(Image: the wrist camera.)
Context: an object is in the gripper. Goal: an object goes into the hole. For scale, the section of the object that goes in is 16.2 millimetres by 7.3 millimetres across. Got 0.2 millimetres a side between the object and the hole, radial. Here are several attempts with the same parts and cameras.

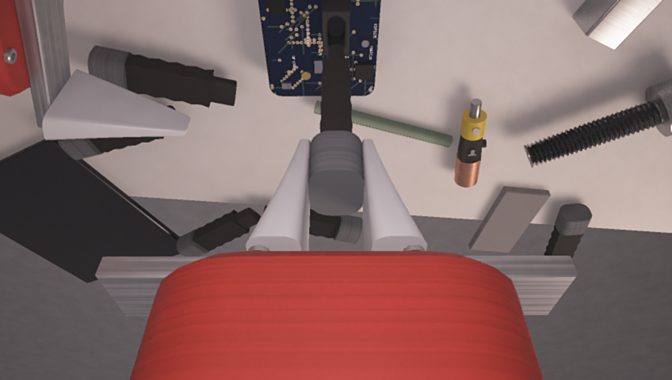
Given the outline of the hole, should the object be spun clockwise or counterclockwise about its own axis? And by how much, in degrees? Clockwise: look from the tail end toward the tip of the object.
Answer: 0°
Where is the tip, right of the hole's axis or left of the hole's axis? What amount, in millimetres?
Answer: 0.0 mm
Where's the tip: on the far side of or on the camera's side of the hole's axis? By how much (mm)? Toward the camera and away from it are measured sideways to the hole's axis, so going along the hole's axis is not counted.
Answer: 0.0 mm
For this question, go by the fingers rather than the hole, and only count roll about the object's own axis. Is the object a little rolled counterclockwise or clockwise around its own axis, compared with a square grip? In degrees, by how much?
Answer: 0°
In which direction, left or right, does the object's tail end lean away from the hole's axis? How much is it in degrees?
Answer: 0°

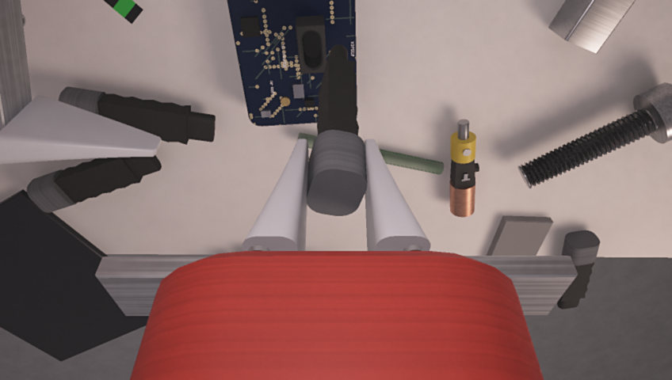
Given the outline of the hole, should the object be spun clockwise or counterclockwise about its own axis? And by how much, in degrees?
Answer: Counterclockwise, 16°
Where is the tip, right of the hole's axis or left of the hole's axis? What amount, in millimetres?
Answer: Right, 9.9 mm
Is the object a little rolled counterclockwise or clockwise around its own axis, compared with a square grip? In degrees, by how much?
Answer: Clockwise, 14°
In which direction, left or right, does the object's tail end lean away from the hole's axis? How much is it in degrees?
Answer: Left, 4°

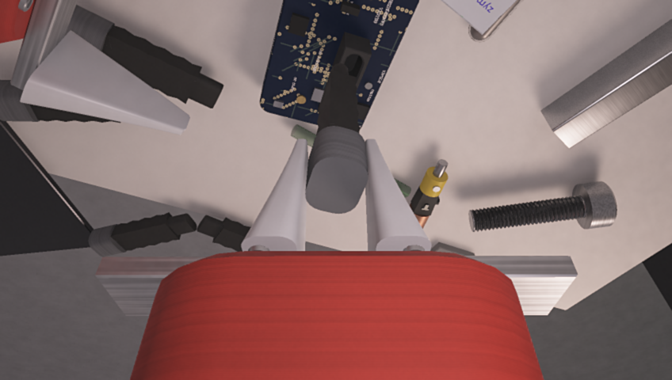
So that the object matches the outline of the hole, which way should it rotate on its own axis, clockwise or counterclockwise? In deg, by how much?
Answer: Clockwise, 1°
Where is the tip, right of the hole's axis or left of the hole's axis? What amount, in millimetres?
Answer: Left, 6.4 mm
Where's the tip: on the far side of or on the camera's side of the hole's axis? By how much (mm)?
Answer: Camera's side, 3.2 mm
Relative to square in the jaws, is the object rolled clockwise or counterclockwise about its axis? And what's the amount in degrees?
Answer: Clockwise, 17°
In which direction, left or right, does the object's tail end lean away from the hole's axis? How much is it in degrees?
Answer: Left, 1°

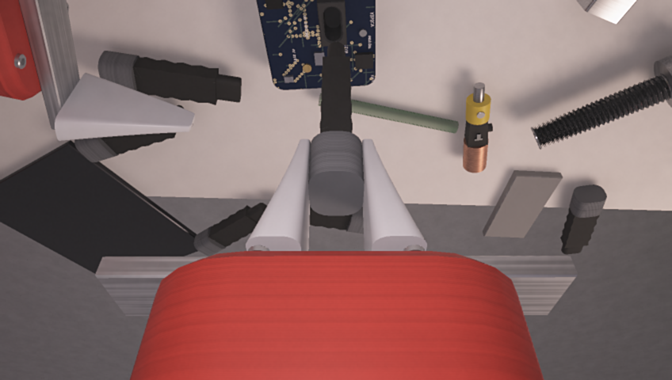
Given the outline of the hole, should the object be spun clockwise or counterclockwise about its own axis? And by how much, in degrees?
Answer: Counterclockwise, 4°
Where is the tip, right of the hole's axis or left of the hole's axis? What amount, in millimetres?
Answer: Right, 1.8 mm
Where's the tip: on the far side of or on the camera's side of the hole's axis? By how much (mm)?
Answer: Camera's side, 0.2 mm
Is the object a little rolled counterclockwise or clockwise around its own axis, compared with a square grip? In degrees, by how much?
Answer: 0°
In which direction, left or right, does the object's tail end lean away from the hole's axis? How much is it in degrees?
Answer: 0°

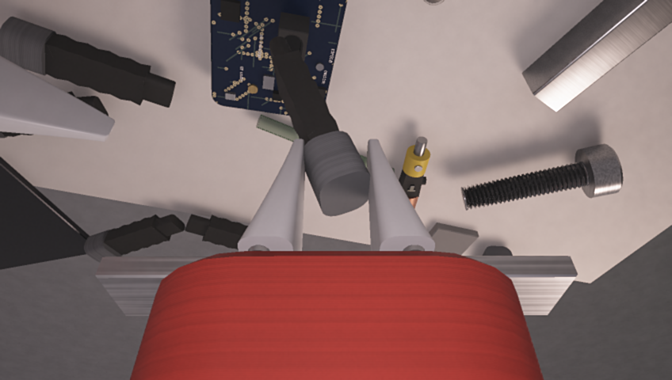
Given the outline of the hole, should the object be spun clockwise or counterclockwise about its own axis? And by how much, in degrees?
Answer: Clockwise, 15°
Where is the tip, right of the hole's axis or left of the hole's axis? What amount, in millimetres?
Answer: Left, 4.6 mm
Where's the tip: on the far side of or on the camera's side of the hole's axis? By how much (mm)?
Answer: Camera's side, 4.4 mm
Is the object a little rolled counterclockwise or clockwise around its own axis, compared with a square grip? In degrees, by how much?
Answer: Counterclockwise, 2°
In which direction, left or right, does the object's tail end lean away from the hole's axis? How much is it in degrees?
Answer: Right, 21°
